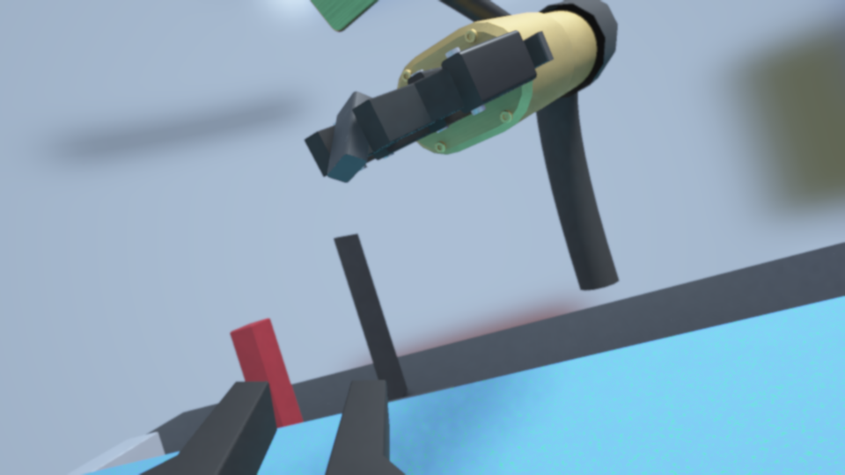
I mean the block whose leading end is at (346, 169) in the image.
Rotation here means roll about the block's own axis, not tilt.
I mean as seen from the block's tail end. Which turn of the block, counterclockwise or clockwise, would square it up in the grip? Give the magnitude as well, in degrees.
17° counterclockwise

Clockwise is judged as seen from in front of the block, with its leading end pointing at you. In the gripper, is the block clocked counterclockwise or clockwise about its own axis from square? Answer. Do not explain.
counterclockwise

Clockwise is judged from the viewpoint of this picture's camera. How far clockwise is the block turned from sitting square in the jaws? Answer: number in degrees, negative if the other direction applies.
-17
